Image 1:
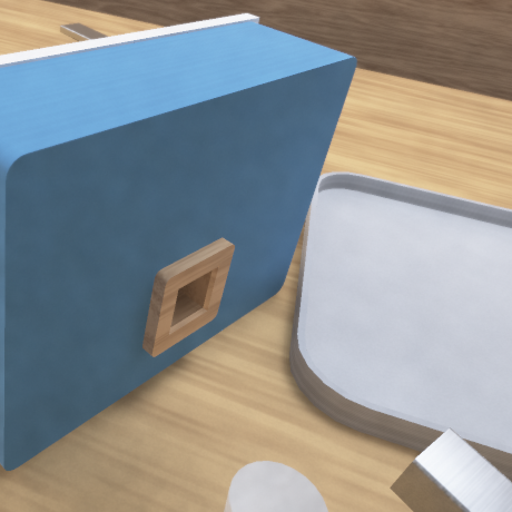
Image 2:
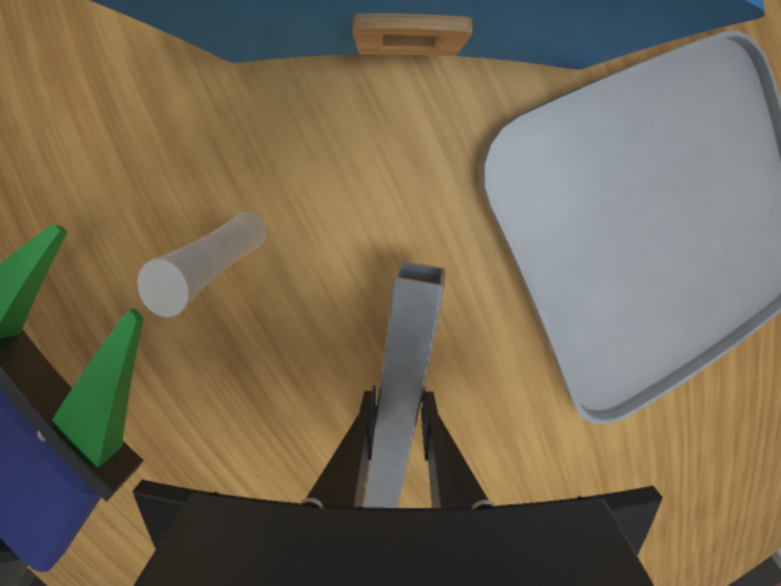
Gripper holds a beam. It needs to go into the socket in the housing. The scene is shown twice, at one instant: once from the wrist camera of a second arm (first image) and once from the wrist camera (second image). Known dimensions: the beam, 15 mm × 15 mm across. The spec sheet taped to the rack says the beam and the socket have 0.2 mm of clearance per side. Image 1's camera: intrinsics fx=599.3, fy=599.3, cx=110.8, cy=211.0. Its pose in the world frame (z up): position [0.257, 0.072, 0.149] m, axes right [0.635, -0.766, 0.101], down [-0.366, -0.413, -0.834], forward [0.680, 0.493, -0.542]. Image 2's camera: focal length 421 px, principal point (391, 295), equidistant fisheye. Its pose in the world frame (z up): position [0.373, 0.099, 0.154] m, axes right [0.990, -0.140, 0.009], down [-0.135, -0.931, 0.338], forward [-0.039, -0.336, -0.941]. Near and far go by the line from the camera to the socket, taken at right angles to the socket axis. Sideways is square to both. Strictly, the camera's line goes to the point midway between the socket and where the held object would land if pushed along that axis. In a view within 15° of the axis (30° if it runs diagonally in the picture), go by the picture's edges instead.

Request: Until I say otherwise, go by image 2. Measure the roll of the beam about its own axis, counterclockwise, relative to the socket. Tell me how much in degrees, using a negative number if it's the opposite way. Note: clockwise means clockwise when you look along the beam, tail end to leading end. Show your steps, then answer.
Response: Across its leading end, its midline runs from (396, 268) to (445, 276)
Matched to the socket, that would run from (396, 270) to (444, 275)
So it's rolled about 8° counterclockwise
=> +8

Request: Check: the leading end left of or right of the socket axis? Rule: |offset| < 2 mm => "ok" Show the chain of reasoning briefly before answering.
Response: Leading end at (420, 272), socket at (409, 43)
Gap along the axis ≈ 68.1 mm
Pushed straight in, it lands at (424, 45)
Its miss has a component of 14.3 px right
Scale that way ≈ 3.55 px/mm
Offset = 14.3 / 3.55 = 4.0 mm
=> right

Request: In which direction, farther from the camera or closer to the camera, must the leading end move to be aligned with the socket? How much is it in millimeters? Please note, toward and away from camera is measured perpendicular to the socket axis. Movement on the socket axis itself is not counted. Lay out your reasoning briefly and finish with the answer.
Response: Image 2: leading end at (420, 272), socket at (409, 43)
Image 1: leading end at (419, 458), socket at (193, 300)
Let g be the gap along the axis, d the offset away from image 2's camera, and s the offset to the right in image 2
s ≈ 4.0 mm
In image 2 it looks 66.4 mm out along the axis: 0.97 g + 0.25 d = 66.4
In image 1 it looks -1.7 mm across the axis (down is positive): 0.66 d - 0.75 s = -1.7
Solving: g = 67.9 mm, d = 2.0 mm
=> closer, 2.0 mm

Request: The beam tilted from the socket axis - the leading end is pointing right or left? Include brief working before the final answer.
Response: Leading end at (420, 272)
50 mm back along its center line: (399, 399)
If it were straight, that would be at (416, 409)
The difference has a component of 16.6 px left
At about 2.79 px/mm, that's 16.6 / 2.79 = 5.9 mm
Its tail end leans asin(5.9 / 50) = 7° that way, so its leading end points right
=> right

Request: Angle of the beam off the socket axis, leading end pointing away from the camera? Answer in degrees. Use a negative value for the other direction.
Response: -6

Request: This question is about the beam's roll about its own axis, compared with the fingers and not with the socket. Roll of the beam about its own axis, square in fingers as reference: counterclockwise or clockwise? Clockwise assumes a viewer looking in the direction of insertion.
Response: counterclockwise
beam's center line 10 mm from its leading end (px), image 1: (458, 494)
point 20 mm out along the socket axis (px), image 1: (247, 340)
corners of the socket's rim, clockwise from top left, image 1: (180, 290), (215, 271), (205, 309), (172, 330)
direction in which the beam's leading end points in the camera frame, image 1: [-0.56, -0.58, 0.59]
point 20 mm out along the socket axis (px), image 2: (409, 110)
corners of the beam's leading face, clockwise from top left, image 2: (399, 260), (445, 268), (444, 286), (393, 278)
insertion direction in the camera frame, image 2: [0.01, -0.94, -0.34]
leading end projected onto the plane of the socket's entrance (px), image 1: (201, 299)
